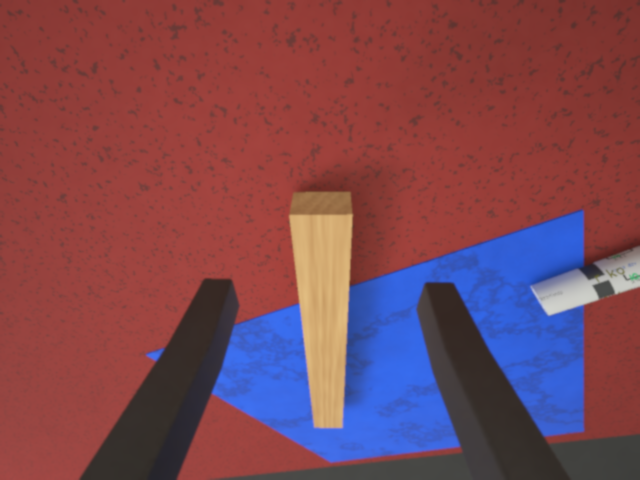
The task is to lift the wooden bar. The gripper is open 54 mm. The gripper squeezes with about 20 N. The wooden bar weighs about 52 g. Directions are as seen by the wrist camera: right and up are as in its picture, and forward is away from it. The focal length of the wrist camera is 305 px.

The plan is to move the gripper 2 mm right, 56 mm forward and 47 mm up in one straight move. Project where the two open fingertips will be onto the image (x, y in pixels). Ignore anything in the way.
(272, 174) and (385, 175)

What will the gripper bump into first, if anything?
The table

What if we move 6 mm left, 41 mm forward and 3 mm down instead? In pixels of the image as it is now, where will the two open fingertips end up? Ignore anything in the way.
(247, 283) and (373, 285)
